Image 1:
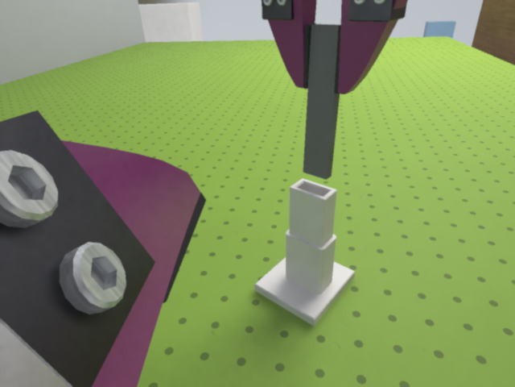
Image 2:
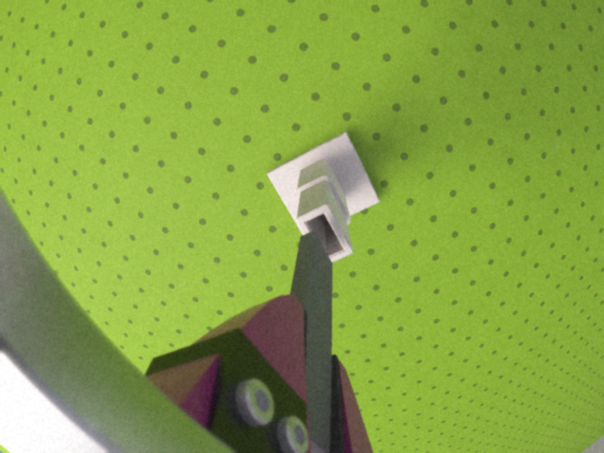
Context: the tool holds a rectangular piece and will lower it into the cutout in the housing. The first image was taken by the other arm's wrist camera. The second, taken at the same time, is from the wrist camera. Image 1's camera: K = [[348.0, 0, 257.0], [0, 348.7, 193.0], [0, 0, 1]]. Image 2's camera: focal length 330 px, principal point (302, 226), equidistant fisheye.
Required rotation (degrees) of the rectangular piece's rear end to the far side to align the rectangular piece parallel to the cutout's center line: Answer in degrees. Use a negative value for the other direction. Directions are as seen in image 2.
-1
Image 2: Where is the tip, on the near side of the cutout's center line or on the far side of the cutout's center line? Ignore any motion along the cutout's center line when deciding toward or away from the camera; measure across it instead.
Far side
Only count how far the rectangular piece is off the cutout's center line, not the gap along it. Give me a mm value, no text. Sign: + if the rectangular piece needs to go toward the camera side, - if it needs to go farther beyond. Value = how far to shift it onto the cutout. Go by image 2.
1.7
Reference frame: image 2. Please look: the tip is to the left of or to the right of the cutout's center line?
Left
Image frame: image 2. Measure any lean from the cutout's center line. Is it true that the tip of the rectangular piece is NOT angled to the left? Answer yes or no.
yes
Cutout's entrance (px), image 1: (312, 188)
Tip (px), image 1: (316, 174)
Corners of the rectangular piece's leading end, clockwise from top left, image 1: (302, 172), (308, 169), (331, 176), (326, 180)
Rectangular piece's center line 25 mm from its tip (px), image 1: (320, 130)
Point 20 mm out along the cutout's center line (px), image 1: (314, 154)
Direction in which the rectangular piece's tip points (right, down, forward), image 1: [0.01, 0.88, 0.48]
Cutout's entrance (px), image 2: (325, 236)
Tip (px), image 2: (316, 249)
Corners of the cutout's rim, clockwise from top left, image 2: (306, 222), (323, 213), (343, 250), (326, 257)
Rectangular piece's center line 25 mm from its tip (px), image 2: (313, 290)
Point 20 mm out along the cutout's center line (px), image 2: (326, 263)
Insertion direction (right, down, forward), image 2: [0.04, -0.41, 0.91]
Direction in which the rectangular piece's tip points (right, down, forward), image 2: [0.08, -0.42, 0.90]
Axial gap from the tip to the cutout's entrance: 6.9 mm
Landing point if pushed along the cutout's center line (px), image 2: (316, 240)
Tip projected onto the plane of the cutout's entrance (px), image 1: (316, 185)
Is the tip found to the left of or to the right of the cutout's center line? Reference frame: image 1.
Right
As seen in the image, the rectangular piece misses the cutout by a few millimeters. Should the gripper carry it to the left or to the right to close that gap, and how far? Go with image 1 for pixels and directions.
To the left, 1.8 mm
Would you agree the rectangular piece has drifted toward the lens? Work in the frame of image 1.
No
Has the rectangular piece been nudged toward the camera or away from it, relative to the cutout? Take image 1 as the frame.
Away from it
